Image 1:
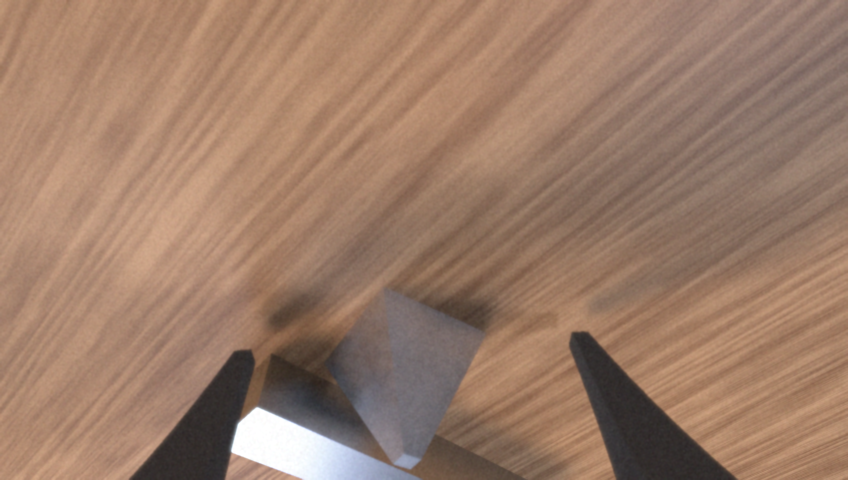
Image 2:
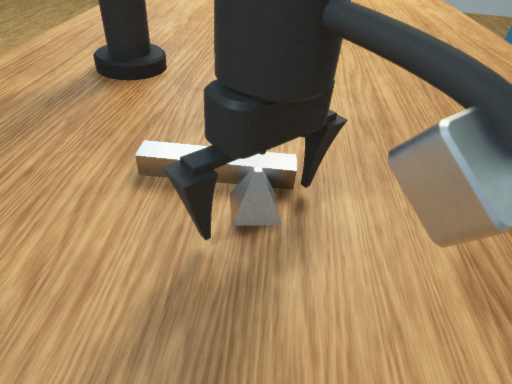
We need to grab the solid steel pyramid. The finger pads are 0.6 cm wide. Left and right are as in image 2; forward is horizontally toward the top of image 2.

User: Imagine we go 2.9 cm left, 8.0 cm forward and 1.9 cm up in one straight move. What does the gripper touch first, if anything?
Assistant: The solid steel bar
